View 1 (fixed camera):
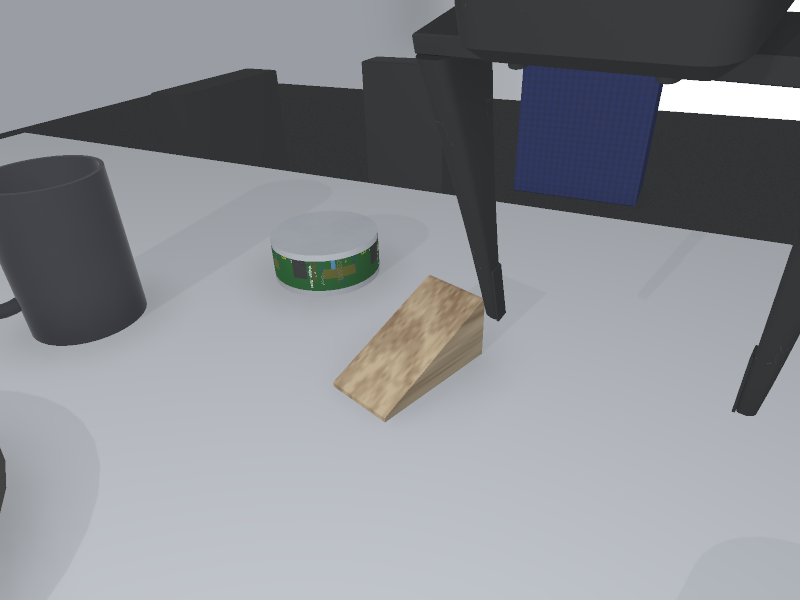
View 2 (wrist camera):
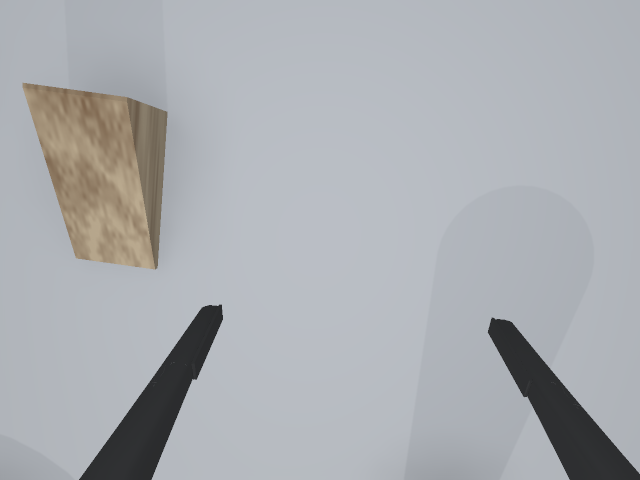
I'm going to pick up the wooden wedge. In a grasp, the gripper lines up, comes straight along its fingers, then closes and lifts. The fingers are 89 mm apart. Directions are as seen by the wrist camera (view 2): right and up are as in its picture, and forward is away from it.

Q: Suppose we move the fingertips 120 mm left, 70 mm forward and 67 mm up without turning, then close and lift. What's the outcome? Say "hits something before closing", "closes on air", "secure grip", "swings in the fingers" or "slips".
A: secure grip

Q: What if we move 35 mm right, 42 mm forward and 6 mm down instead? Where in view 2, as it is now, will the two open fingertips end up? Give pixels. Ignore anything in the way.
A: (326, 308) and (528, 318)

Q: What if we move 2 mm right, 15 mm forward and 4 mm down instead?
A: (238, 316) and (477, 328)
